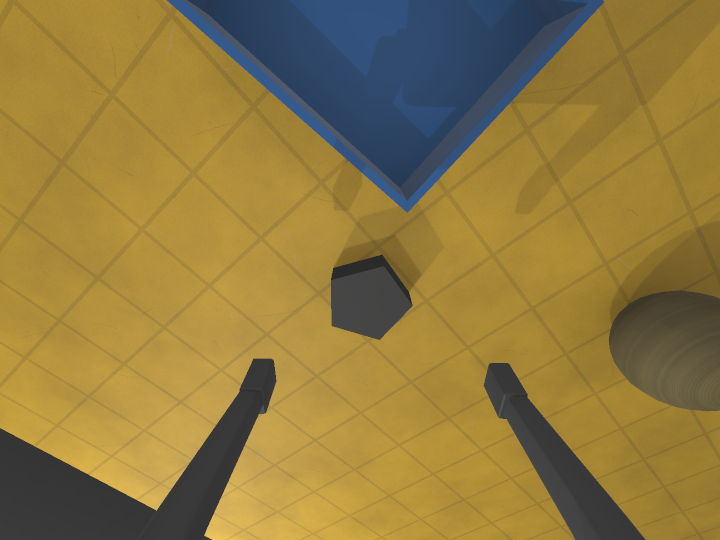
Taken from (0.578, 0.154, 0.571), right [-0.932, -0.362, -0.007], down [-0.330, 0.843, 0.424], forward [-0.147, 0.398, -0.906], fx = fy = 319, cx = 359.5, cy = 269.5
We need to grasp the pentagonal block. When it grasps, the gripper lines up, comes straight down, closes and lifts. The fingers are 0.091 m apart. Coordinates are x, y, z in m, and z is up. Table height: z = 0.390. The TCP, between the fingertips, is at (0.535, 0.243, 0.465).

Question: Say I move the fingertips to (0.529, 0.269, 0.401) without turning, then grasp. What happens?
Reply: A finger catches its edge, and pushes it aside.

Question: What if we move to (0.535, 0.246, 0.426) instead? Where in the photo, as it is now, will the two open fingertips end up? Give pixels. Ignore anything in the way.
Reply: (292, 322) and (458, 325)

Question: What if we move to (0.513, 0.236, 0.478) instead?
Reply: (324, 395) and (554, 400)

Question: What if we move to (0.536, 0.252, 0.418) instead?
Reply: (289, 322) and (447, 325)

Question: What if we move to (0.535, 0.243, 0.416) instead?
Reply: (296, 309) and (455, 312)
